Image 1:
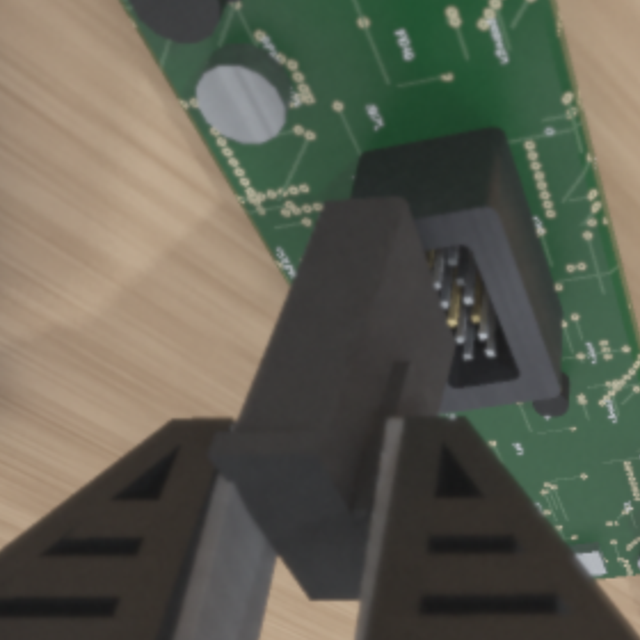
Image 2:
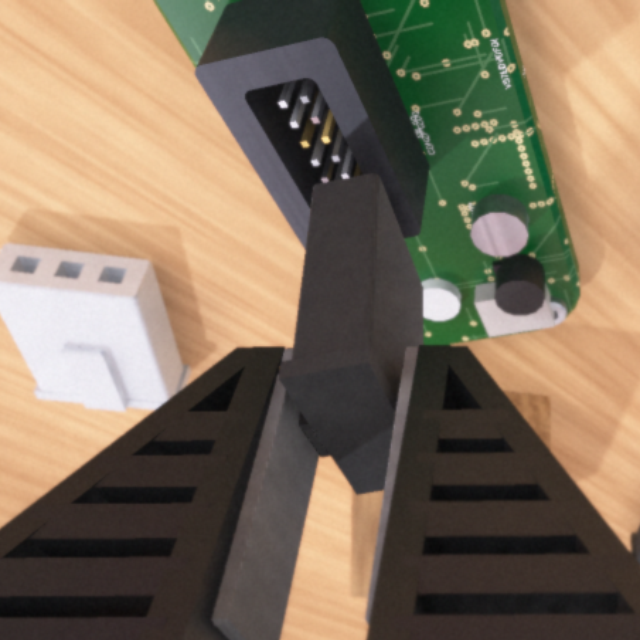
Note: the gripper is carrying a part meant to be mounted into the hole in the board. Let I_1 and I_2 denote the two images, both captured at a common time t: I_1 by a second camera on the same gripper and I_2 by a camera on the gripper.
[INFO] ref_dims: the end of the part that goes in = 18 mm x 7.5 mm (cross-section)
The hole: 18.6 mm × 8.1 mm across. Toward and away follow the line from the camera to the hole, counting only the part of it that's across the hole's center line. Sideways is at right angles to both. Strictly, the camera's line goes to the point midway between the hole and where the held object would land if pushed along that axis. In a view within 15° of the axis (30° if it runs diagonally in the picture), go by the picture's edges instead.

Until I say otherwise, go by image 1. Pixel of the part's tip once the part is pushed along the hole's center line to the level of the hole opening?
(398, 253)
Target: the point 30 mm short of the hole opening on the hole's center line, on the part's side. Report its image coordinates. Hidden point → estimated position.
(429, 575)
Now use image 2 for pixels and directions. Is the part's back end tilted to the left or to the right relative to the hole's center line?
Right
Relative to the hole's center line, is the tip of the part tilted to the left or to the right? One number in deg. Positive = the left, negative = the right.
4.9
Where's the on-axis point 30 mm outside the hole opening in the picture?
(260, 368)
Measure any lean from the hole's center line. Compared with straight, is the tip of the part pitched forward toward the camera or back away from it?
The tip is pitched back away from the camera.
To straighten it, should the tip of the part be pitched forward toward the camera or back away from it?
The tip should be pitched forward toward the camera.
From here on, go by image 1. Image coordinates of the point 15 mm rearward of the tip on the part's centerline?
(355, 401)
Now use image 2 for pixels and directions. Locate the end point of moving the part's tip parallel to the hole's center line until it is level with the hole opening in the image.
(375, 221)
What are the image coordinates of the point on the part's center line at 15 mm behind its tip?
(367, 333)
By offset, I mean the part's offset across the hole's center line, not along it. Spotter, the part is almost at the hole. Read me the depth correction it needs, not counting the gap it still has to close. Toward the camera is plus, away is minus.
+6 mm
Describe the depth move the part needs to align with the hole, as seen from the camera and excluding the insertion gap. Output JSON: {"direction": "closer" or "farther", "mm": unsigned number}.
{"direction": "closer", "mm": 6}
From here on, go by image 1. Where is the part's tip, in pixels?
(394, 277)
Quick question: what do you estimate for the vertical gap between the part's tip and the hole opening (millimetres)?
3
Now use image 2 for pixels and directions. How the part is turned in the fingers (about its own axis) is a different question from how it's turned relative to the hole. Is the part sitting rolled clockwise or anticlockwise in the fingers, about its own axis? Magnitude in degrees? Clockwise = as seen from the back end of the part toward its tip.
7.7 degrees anticlockwise
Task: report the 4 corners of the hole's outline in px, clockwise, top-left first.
(240, 92), (313, 76), (385, 217), (322, 229)
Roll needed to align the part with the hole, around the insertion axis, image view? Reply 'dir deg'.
ccw 4.4
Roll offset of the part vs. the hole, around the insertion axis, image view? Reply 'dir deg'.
cw 4.4
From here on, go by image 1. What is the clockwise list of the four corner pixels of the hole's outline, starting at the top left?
(386, 257), (469, 242), (522, 379), (450, 390)
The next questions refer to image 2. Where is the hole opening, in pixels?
(318, 159)
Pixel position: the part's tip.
(372, 240)
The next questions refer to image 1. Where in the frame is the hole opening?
(459, 322)
